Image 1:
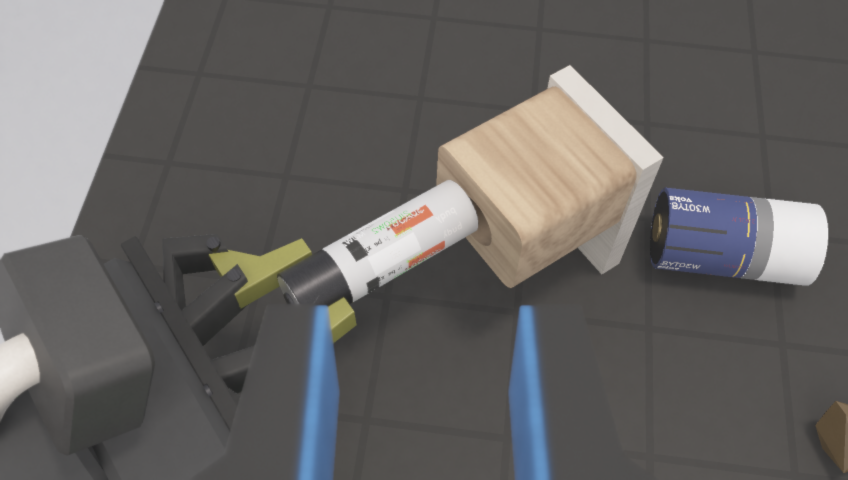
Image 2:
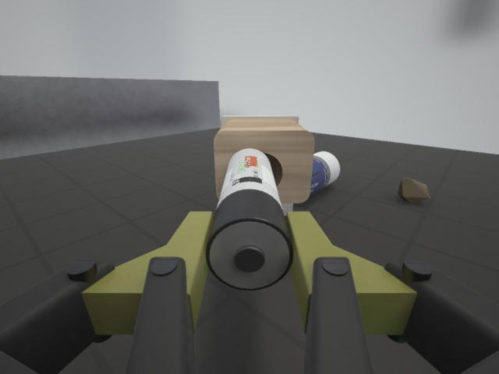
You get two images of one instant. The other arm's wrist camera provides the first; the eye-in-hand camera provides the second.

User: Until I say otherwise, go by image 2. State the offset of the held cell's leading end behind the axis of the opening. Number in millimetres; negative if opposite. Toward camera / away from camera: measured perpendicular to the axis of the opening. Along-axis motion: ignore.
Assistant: -3.2
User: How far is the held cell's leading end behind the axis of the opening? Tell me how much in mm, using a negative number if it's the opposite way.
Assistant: -3.2
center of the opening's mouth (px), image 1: (473, 219)
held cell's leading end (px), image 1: (461, 205)
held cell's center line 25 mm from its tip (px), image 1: (403, 238)
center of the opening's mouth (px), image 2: (261, 173)
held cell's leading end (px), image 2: (249, 169)
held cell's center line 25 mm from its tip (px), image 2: (249, 187)
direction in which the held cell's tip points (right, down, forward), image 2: [0.00, -0.36, 0.93]
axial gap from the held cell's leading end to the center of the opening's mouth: 1.2 mm
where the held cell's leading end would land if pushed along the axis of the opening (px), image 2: (249, 168)
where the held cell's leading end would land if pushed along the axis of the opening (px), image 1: (464, 204)
